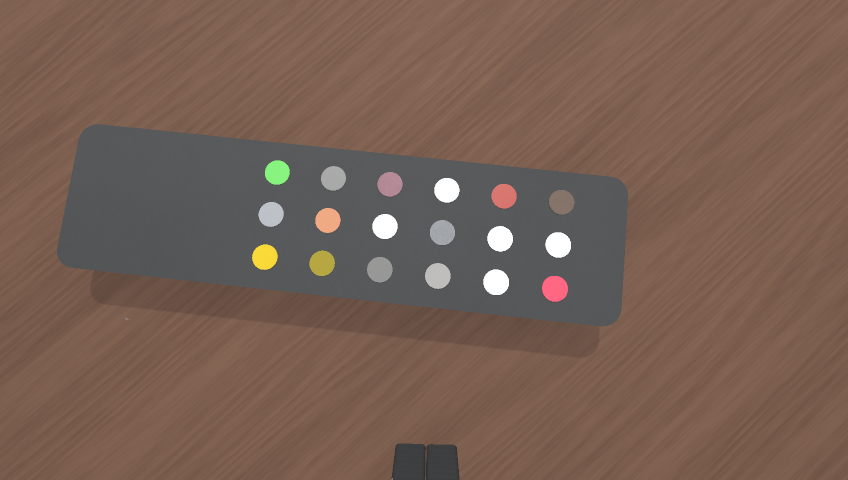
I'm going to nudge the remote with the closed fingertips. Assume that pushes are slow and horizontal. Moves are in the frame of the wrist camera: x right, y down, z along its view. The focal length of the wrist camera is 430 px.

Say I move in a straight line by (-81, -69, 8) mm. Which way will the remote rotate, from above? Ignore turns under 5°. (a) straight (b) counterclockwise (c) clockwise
c

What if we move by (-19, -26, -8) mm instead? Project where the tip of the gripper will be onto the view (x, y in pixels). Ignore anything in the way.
(354, 369)

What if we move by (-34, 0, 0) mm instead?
(302, 454)
